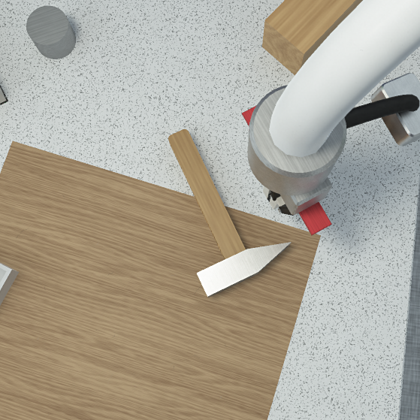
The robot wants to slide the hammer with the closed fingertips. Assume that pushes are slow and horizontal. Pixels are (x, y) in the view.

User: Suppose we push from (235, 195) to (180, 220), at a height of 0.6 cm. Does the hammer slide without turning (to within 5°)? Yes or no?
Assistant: No

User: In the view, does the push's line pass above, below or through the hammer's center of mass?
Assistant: Above it

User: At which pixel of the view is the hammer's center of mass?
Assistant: (235, 262)

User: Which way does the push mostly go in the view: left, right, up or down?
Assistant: left
